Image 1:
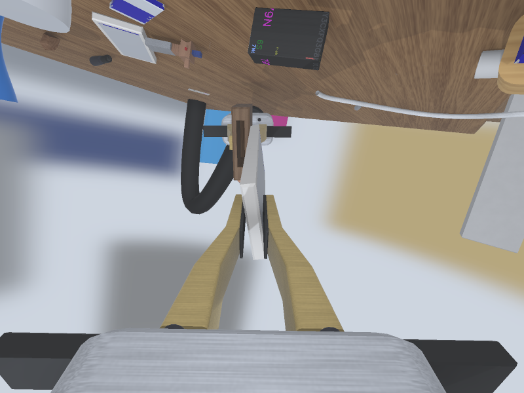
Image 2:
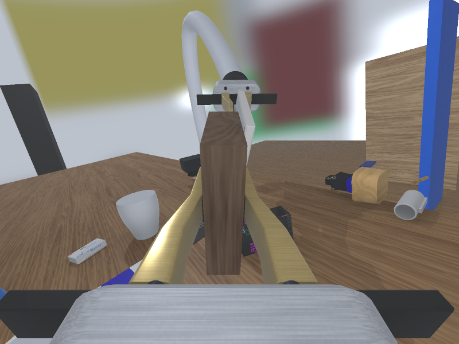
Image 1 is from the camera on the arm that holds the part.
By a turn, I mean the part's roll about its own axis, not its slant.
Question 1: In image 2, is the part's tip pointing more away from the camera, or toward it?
Toward
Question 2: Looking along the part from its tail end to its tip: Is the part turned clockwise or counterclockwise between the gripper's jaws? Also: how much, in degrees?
Counterclockwise, 8 degrees
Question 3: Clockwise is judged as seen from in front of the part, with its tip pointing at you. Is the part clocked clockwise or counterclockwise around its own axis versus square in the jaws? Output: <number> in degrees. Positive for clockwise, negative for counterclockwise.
+8
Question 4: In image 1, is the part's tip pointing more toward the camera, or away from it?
Away
